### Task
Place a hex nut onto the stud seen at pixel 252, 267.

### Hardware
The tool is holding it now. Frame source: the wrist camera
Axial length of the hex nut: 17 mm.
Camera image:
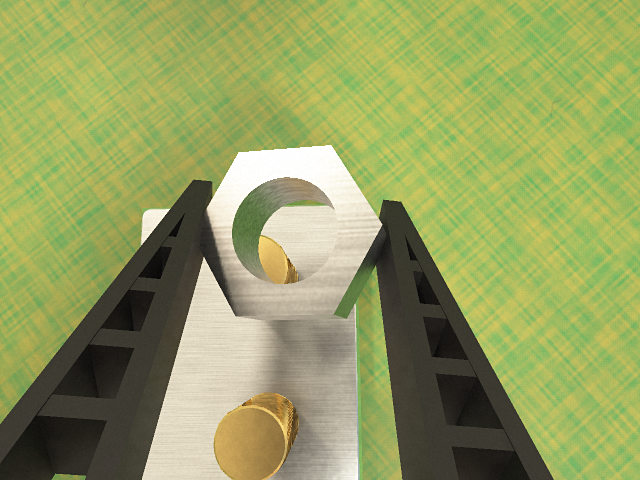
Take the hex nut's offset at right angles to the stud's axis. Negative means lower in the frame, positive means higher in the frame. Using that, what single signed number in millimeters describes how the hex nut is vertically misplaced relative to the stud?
+0.9 mm
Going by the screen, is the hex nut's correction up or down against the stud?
The correction is down on the screen.
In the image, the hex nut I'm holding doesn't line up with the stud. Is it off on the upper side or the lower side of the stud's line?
upper
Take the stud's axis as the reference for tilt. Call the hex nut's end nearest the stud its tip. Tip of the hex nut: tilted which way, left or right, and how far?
9° to the right
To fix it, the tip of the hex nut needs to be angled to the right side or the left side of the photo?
It needs to be angled to the left side.
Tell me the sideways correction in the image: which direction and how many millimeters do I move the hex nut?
Left, 16.1 mm
